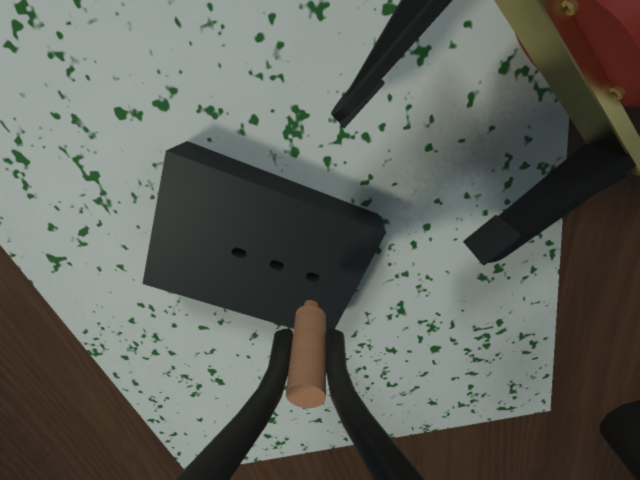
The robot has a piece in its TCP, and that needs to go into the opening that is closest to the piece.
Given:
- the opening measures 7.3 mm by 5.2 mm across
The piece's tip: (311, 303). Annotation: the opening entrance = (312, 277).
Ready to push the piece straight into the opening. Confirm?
Yes. It's lined up and straight, so guide it straight in.
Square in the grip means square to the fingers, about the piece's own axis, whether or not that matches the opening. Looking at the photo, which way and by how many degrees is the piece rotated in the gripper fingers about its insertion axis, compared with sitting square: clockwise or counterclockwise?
clockwise, 21°
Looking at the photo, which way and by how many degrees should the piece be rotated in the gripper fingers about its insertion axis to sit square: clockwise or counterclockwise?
counterclockwise, 21°
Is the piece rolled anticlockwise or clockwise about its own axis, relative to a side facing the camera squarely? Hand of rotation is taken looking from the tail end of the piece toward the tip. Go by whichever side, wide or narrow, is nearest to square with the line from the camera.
Clockwise
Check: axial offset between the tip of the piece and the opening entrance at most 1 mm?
No
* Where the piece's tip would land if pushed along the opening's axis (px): (313, 276)
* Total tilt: 0 deg
